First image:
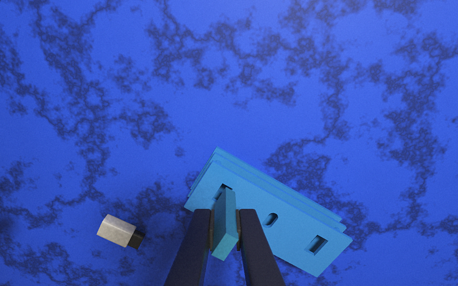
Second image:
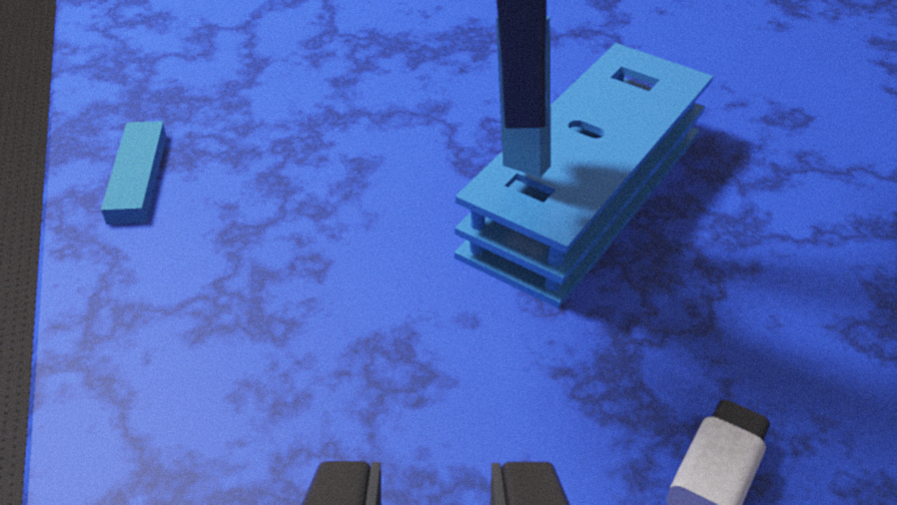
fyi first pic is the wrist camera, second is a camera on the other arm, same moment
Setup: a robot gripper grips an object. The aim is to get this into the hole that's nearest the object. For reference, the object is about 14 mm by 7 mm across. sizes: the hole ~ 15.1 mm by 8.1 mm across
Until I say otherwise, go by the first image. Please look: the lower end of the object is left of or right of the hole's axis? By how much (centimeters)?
Right, 0.23 cm
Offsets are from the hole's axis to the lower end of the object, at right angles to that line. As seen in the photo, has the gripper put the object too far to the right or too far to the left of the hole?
It has put it too far to the right.
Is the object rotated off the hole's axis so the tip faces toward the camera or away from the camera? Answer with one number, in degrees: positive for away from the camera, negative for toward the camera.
6
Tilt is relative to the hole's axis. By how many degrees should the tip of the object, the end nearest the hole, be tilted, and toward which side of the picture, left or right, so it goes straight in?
3° to the right
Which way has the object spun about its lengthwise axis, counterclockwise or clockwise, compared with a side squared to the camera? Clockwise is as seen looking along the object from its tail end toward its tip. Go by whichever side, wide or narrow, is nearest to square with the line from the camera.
Clockwise
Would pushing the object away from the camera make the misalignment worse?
No
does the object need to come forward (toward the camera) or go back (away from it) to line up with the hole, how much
back, 1.8 mm
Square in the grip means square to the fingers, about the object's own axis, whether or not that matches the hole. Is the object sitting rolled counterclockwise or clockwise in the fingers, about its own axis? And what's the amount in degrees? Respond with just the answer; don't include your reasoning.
Clockwise, 30°
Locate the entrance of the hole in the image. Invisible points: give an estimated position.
(222, 194)
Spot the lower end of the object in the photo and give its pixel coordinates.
(225, 197)
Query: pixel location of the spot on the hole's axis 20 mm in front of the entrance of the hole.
(219, 211)
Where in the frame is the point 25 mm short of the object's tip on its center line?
(224, 218)
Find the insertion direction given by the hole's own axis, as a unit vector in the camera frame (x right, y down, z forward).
[0.06, -0.36, 0.93]
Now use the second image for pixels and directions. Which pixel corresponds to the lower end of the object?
(526, 166)
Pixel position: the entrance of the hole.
(529, 187)
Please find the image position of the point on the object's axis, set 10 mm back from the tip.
(526, 140)
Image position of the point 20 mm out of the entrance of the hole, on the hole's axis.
(534, 138)
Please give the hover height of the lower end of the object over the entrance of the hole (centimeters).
0.68 cm
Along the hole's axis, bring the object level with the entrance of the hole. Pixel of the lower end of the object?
(525, 182)
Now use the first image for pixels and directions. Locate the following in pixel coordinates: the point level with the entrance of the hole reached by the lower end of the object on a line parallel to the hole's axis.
(225, 192)
